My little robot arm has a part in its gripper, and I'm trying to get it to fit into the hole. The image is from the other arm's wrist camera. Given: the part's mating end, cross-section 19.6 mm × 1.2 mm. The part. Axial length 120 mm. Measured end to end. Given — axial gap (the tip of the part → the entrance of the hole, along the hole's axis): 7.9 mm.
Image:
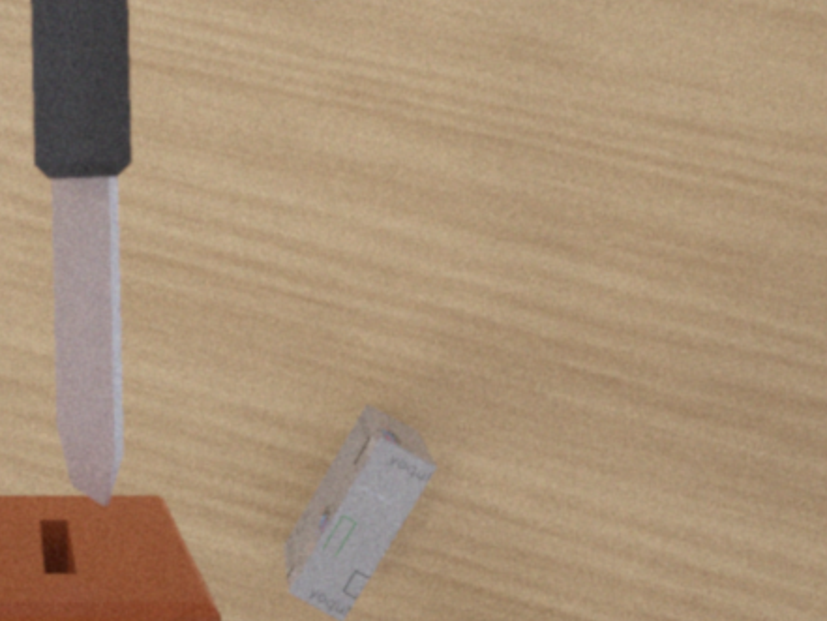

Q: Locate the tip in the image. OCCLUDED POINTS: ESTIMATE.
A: (89, 495)

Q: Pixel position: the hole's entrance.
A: (56, 545)

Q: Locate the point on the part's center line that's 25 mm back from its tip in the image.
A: (85, 318)

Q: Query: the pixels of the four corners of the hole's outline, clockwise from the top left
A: (39, 520), (67, 520), (76, 574), (44, 574)

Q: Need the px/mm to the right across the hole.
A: 7.0

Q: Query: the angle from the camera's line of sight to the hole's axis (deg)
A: 71

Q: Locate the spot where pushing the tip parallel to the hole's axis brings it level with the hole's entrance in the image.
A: (89, 551)

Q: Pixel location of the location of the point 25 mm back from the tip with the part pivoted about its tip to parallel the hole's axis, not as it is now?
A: (89, 318)

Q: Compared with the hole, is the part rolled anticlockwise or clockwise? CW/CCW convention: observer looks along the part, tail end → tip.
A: Anticlockwise

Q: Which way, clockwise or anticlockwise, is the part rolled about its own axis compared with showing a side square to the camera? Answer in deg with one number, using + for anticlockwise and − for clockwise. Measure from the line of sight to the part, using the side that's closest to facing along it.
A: 25

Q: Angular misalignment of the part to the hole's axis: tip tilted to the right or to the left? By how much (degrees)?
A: 1° right

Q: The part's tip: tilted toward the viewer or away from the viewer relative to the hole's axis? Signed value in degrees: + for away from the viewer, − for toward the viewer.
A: 0

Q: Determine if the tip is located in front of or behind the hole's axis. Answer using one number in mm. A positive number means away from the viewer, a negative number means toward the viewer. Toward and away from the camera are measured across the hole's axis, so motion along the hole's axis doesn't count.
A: -2.2
